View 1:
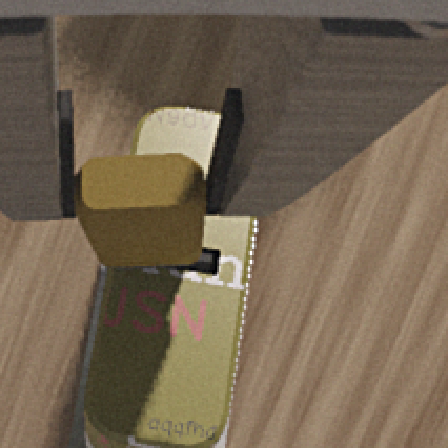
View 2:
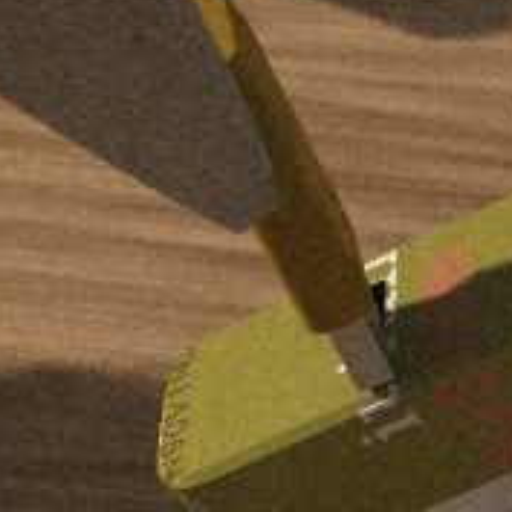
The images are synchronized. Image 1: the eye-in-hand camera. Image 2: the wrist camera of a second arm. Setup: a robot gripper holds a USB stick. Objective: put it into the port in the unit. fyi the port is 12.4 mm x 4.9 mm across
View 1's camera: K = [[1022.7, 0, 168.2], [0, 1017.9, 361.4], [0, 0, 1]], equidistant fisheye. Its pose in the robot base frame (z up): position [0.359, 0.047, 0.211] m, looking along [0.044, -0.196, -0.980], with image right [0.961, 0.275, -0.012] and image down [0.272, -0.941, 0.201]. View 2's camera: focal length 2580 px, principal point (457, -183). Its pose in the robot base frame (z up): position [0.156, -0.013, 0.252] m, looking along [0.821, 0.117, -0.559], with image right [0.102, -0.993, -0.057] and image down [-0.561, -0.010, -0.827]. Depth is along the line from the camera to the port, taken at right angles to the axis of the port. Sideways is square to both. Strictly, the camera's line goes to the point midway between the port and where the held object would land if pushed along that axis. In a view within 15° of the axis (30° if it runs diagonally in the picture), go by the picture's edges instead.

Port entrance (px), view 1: (182, 256)
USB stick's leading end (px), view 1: (151, 254)
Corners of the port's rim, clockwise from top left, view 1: (148, 237), (221, 249), (217, 276), (143, 264)
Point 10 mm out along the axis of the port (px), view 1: (188, 233)
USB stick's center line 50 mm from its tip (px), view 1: (137, 181)
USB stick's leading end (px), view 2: (367, 349)
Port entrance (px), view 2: (367, 324)
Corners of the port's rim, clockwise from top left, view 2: (350, 294), (386, 277), (384, 356), (347, 373)
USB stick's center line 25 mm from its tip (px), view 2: (288, 198)
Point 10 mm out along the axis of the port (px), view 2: (318, 270)
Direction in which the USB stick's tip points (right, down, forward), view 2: [0.32, 0.76, 0.57]
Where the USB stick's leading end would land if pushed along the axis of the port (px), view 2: (373, 355)
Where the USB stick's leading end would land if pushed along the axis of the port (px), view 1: (151, 256)
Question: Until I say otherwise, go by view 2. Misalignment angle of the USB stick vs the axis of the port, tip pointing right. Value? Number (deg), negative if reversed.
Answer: -10
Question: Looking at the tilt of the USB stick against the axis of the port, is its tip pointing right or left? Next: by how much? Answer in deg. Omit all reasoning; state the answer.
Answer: Left, 10°
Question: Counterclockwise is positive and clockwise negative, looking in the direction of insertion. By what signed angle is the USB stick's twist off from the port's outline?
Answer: +12°
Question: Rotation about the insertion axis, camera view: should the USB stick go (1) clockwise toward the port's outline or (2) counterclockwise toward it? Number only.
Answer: 1
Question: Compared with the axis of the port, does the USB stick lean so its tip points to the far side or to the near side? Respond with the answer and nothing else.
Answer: Far side
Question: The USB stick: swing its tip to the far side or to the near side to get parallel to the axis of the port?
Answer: Near side
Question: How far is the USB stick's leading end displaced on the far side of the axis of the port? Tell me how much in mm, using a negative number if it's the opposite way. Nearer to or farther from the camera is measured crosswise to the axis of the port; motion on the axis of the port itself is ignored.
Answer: -5.0
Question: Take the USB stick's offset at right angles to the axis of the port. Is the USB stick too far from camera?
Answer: No
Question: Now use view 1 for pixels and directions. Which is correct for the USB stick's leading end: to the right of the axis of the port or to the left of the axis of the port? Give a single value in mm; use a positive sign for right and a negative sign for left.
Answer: -5.2
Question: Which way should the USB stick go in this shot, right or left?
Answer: It should go right.
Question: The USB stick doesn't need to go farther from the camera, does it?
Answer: Yes, it does.
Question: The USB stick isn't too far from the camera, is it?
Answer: No, it isn't.
